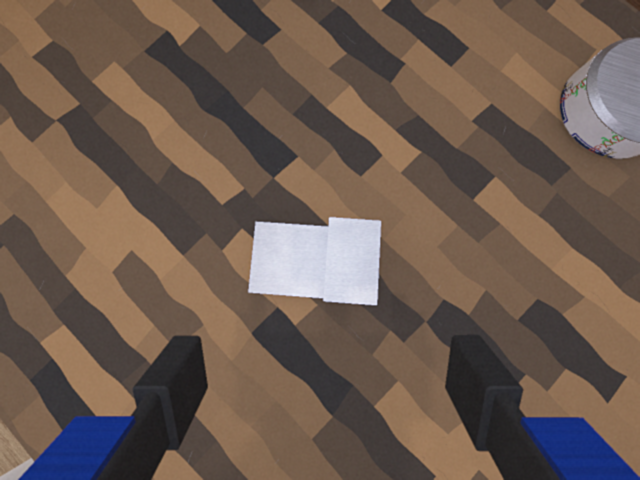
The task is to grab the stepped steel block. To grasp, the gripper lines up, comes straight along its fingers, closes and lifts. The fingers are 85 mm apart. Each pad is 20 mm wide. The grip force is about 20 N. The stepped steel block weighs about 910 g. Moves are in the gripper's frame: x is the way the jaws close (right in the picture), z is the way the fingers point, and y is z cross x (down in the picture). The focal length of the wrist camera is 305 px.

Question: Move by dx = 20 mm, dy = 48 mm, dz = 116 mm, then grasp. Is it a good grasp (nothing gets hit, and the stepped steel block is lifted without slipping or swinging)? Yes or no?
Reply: No
